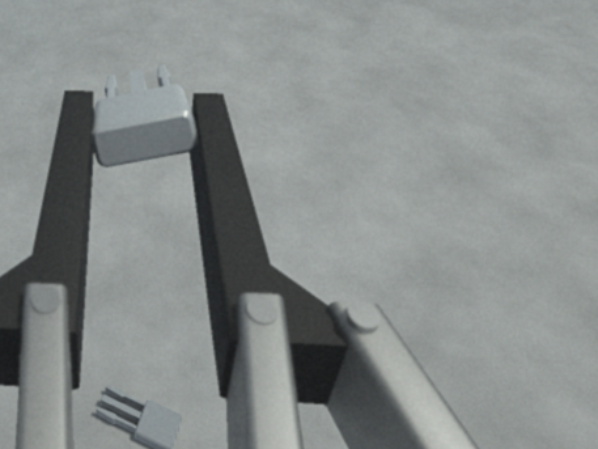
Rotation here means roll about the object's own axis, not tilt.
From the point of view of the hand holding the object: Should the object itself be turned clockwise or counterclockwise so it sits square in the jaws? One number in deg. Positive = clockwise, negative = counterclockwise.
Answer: 13
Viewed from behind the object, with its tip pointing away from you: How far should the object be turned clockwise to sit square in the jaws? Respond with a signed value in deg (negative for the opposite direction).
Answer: 13
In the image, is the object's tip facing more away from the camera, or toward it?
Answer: away
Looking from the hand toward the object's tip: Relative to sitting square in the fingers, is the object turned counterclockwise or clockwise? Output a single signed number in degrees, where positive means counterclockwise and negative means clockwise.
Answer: 13
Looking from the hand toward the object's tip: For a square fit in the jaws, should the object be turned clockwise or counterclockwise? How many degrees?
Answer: clockwise, 13°
